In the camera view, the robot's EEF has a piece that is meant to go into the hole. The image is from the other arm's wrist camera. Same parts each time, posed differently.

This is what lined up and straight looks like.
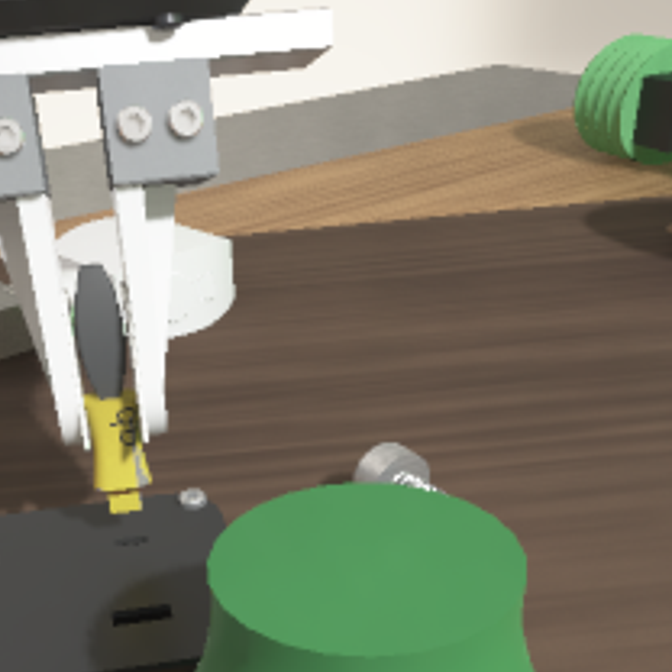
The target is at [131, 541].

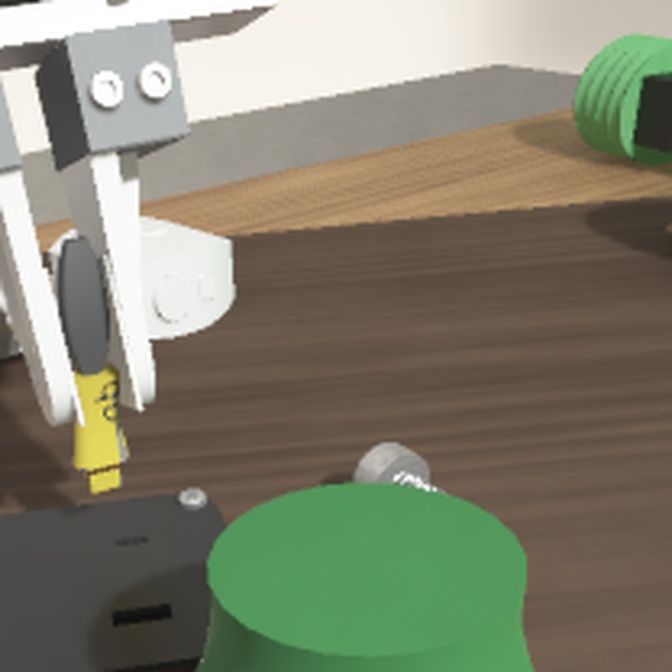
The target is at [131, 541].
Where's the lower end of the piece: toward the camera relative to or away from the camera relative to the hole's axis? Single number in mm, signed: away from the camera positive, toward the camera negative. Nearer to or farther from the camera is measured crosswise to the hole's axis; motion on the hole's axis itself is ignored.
3
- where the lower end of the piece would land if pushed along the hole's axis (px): [112, 536]

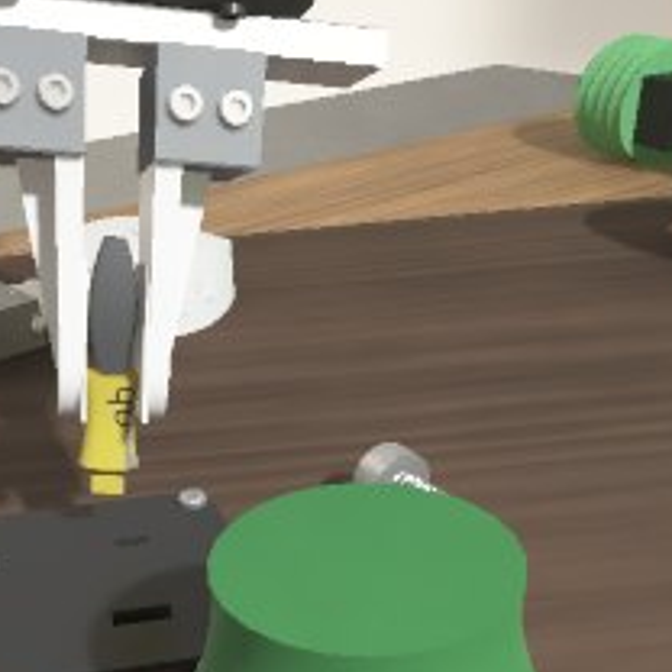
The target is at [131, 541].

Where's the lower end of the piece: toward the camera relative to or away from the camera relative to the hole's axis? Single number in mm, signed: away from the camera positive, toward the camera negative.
0

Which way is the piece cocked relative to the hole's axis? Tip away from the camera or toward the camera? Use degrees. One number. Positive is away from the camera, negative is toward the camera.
-1
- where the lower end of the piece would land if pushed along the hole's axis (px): [115, 543]

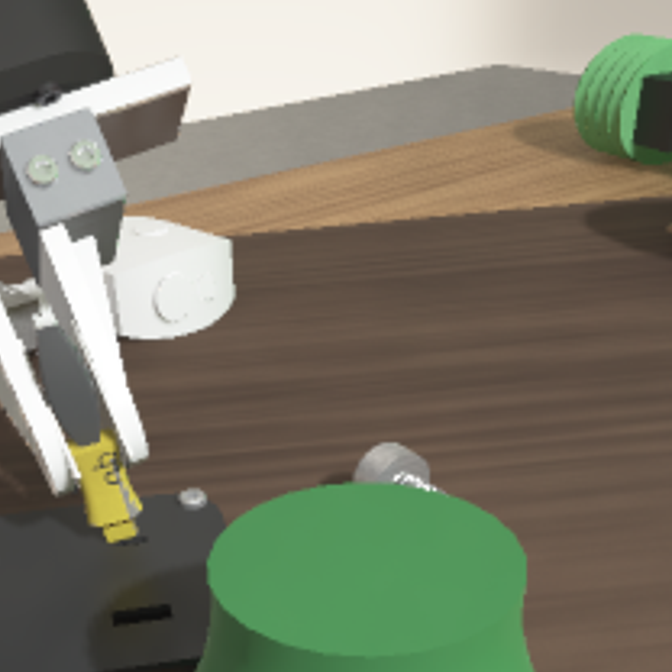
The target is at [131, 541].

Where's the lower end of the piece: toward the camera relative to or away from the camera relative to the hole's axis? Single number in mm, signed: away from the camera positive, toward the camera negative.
1

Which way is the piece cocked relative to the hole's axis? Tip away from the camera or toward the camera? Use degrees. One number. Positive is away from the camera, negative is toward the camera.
9
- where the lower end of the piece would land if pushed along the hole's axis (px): [123, 538]

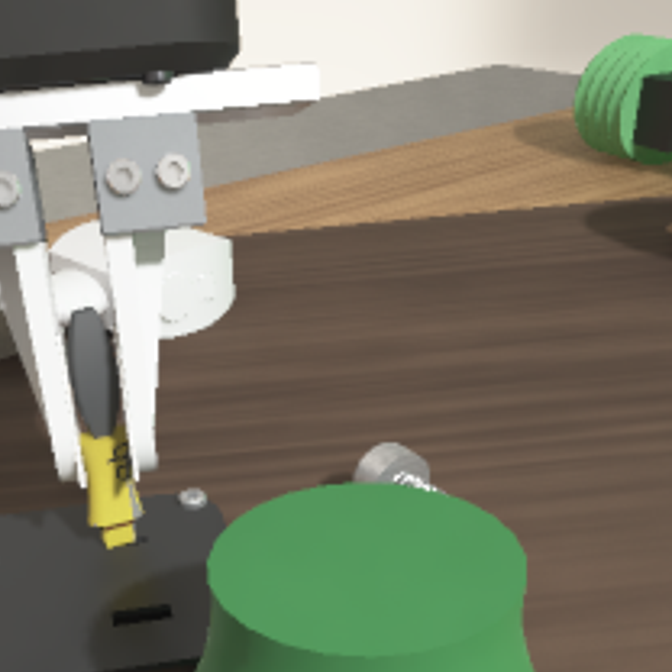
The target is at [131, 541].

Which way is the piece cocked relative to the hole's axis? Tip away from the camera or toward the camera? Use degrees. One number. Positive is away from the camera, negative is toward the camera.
0
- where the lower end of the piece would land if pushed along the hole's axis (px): [119, 542]

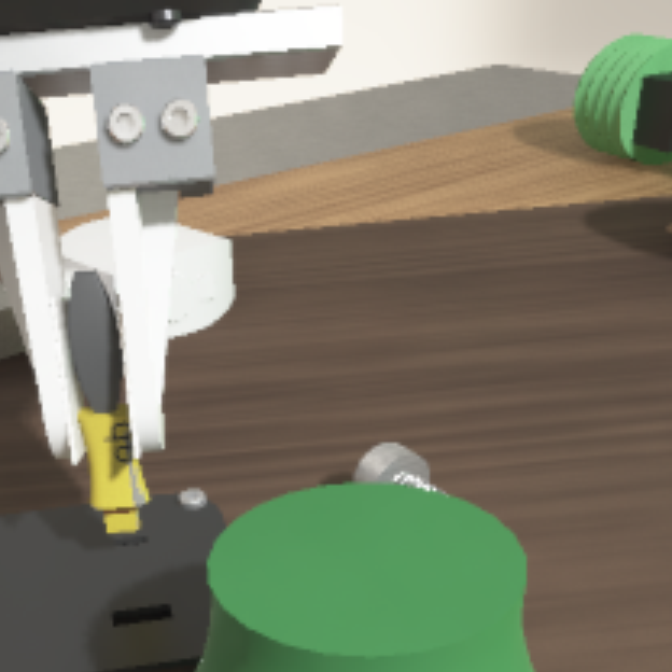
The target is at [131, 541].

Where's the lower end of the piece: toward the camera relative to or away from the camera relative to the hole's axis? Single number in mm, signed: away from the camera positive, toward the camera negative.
-10

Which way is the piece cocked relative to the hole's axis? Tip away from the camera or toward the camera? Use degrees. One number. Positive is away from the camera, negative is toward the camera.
-3
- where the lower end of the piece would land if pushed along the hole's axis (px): [129, 567]

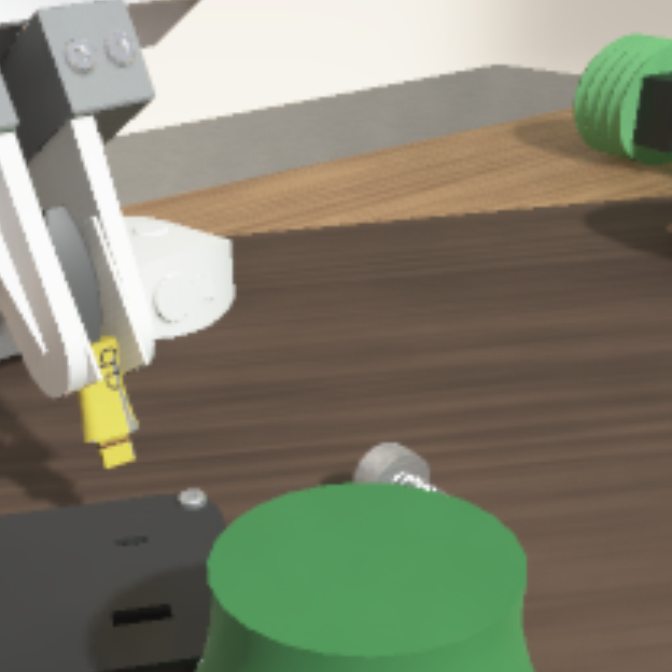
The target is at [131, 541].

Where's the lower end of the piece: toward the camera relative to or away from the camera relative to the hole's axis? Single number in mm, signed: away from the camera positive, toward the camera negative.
5

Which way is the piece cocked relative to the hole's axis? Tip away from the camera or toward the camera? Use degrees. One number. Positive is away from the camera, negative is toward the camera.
-10
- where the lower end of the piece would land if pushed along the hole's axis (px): [128, 528]

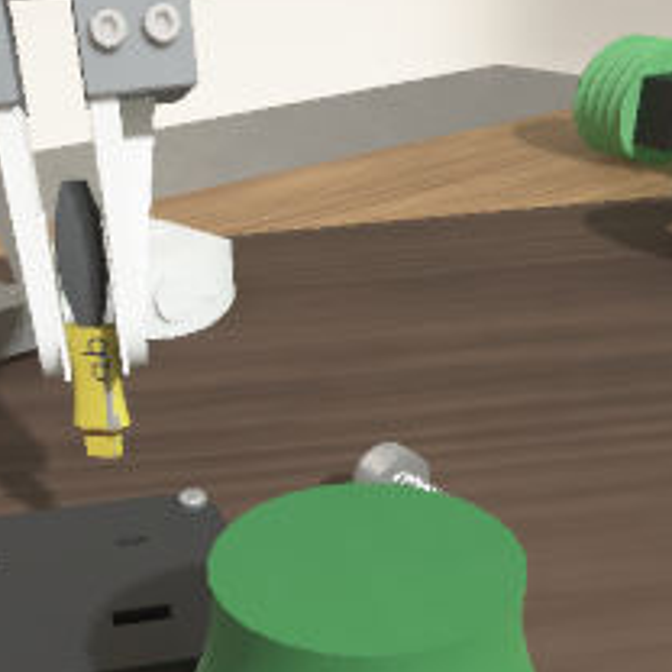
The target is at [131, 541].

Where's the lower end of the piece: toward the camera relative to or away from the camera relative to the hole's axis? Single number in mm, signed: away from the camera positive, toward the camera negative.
-2

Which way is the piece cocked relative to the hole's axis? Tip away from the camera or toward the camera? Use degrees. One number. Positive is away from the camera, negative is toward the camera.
-9
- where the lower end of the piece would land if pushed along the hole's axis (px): [119, 547]
